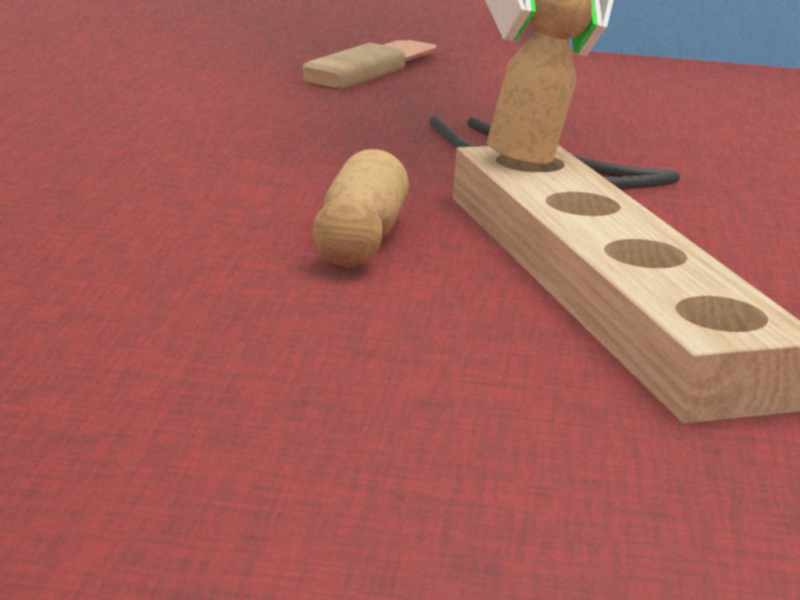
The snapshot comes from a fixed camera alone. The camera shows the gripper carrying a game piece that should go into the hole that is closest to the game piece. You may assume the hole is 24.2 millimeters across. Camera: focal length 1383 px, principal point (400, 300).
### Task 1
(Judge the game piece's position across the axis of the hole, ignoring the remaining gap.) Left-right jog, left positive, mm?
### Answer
-4 mm
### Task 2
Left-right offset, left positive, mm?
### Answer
4 mm
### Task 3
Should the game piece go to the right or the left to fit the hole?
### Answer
It should go to the right.
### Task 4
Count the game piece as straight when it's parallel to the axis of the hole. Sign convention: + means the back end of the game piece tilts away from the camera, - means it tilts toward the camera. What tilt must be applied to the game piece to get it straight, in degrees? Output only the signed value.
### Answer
-3
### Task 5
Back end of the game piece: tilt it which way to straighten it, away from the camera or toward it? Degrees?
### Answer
Toward the camera, 3°
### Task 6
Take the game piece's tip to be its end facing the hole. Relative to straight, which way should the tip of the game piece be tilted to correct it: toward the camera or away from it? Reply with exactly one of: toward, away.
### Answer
away
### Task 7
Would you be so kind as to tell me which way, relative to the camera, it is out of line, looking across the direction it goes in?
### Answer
Toward the camera
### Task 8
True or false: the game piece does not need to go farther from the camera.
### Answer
False
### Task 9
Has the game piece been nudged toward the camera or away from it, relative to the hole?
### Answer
Toward it
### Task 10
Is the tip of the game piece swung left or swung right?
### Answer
It's swung left.
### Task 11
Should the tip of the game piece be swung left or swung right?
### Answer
It should be swung right.
